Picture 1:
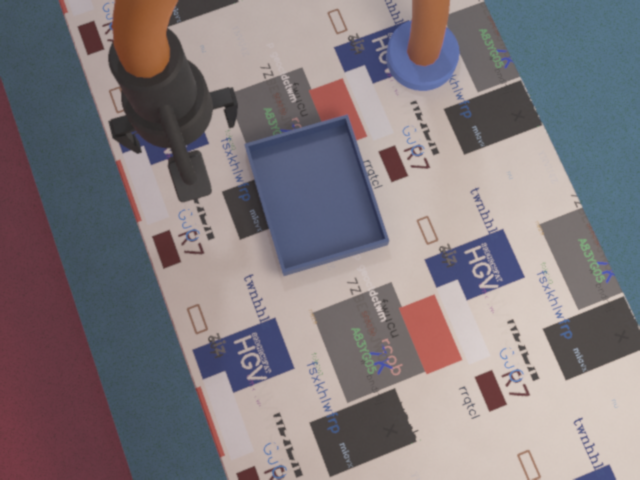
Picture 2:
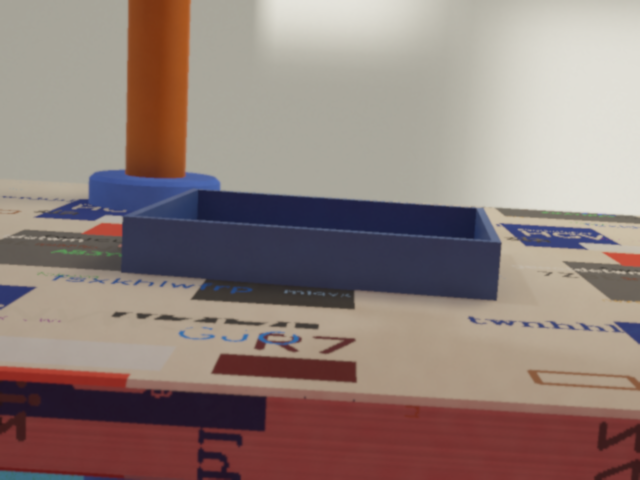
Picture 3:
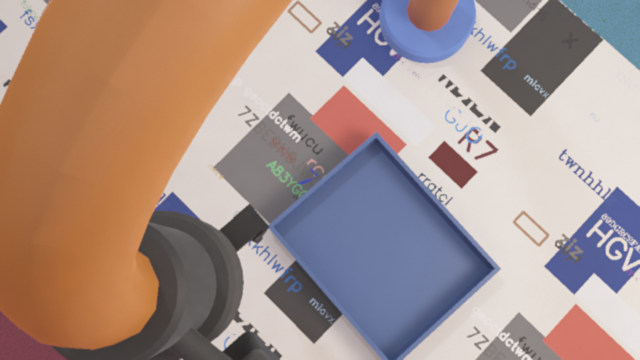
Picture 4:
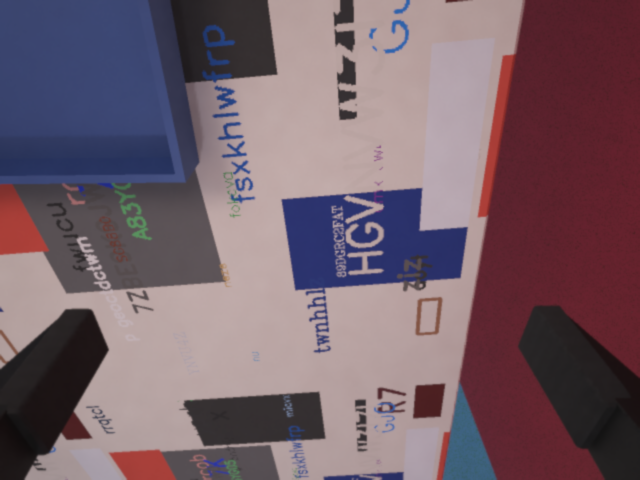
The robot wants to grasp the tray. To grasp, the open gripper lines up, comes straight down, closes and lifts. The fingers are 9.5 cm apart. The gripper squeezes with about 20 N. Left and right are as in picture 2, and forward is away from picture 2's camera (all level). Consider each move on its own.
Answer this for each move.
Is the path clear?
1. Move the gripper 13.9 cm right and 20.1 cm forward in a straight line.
Yes.
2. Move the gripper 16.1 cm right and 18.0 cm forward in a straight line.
Yes.
